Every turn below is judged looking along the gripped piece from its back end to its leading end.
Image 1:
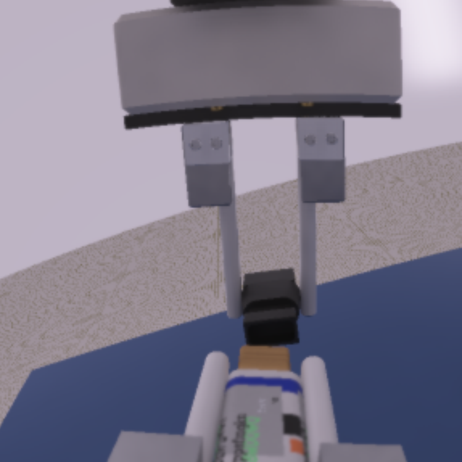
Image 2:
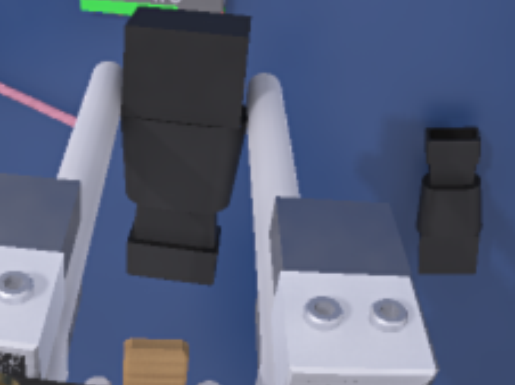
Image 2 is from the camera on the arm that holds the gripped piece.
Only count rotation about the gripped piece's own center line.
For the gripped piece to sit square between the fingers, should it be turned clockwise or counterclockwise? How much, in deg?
Counterclockwise, 5°
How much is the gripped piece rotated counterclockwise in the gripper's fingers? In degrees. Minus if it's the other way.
-5
